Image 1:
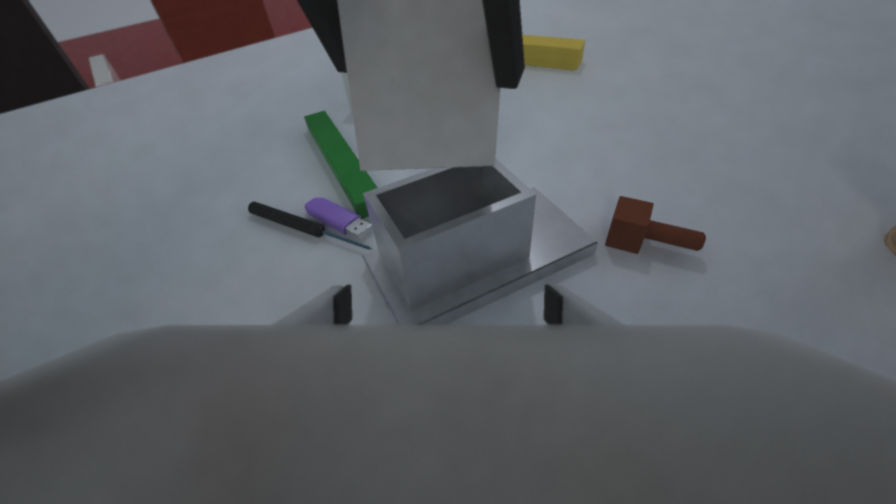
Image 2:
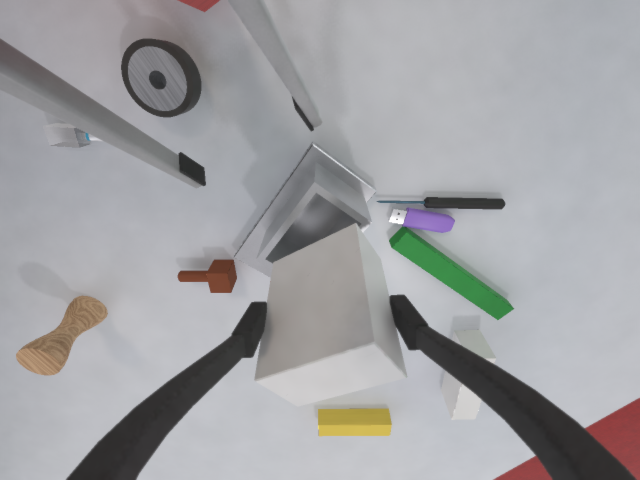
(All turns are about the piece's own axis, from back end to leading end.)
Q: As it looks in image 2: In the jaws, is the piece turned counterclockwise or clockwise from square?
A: counterclockwise

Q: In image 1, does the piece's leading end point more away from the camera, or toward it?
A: away

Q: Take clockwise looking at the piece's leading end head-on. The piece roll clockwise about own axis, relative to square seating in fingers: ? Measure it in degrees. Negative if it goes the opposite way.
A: 29

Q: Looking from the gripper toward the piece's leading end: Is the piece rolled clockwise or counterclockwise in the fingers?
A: counterclockwise
